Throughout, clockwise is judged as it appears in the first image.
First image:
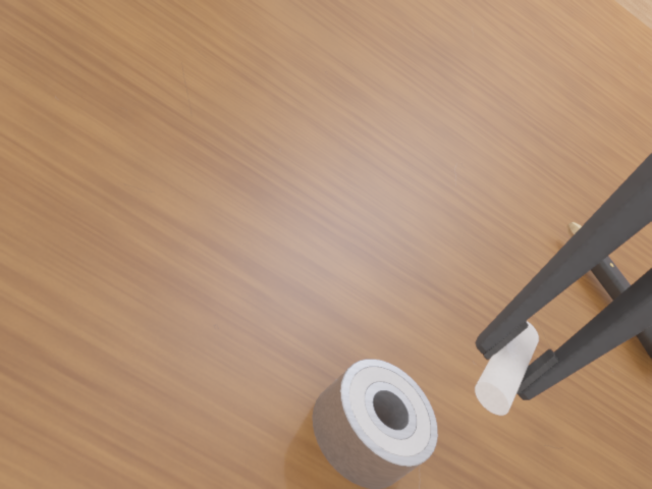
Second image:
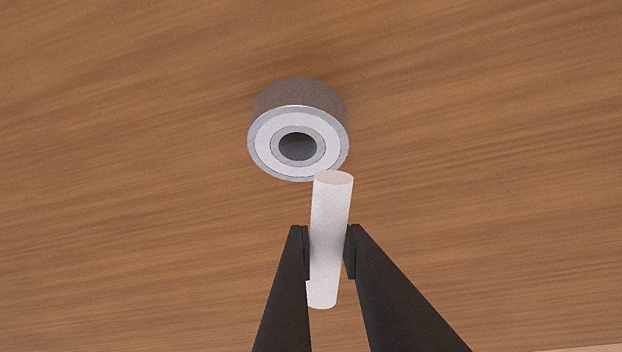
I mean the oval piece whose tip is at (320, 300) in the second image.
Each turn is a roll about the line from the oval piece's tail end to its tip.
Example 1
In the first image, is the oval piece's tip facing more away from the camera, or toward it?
toward

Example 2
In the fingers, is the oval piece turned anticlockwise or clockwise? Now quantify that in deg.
4.1° anticlockwise
